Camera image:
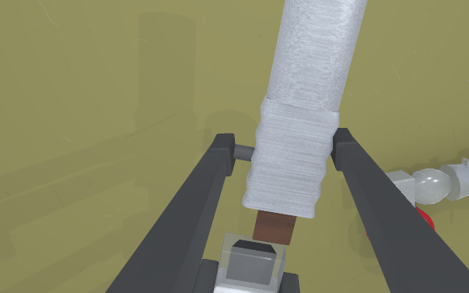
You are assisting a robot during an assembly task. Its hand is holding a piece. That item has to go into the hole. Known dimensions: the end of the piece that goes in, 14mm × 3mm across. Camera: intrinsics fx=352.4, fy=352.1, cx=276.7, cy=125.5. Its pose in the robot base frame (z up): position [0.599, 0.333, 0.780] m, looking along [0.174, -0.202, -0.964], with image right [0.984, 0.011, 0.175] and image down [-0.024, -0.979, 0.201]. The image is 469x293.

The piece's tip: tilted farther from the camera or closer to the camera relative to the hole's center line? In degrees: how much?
0.0°
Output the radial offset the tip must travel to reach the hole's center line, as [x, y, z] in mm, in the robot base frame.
[-5.1, 1.0, -1.2]
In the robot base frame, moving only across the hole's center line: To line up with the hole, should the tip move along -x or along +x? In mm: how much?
-x, 5.1 mm
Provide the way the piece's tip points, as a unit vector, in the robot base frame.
[-0.17, -0.98, -0.13]
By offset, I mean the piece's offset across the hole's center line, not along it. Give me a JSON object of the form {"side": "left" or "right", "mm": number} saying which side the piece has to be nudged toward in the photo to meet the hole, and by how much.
{"side": "left", "mm": 5.3}
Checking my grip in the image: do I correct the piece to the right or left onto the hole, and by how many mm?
Left, 5.3 mm
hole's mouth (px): (254, 245)
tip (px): (270, 240)
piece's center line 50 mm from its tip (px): (300, 113)
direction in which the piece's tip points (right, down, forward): [-0.20, 0.93, 0.30]
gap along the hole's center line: 3.9 mm
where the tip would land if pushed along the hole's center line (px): (268, 249)
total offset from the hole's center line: 5.3 mm
